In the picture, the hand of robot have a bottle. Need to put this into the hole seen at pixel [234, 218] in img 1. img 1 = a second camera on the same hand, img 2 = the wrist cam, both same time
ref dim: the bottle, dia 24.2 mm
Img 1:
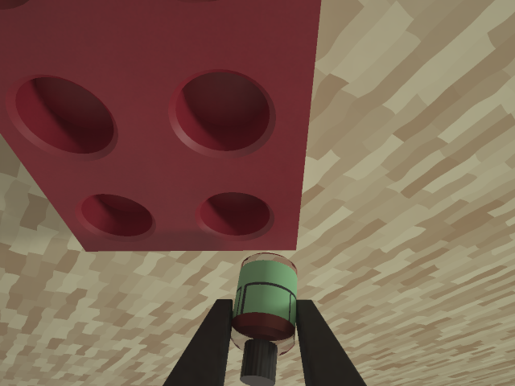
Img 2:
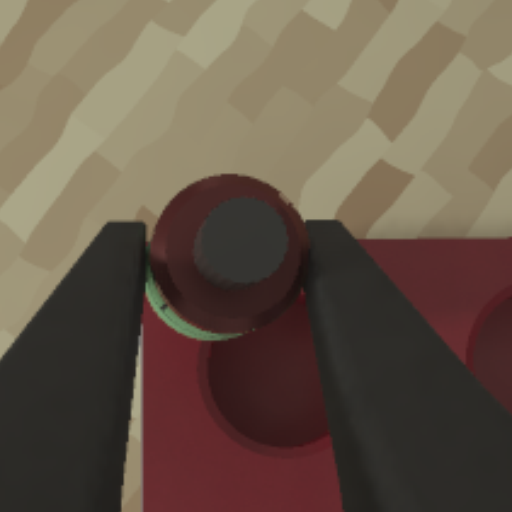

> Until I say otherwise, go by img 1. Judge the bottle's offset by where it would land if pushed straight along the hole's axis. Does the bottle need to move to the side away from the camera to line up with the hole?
No
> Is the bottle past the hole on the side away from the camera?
Yes
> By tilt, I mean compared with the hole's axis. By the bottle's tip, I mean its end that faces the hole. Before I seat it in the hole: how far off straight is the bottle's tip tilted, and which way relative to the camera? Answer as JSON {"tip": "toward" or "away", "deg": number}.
{"tip": "away", "deg": 3}
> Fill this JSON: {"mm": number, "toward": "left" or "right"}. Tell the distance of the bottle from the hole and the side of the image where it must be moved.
{"mm": 15.3, "toward": "left"}
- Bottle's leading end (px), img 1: [269, 266]
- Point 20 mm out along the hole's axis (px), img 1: [232, 259]
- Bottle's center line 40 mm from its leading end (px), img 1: [259, 363]
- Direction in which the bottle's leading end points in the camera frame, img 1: [0.13, -0.69, 0.71]
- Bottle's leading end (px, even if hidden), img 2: [209, 274]
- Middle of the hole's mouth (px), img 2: [286, 367]
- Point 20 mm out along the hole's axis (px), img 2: [294, 360]
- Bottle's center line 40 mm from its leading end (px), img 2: [239, 245]
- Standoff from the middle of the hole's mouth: 13.5 mm
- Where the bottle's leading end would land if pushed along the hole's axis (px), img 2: [208, 285]
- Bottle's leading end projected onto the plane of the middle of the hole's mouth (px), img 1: [268, 240]
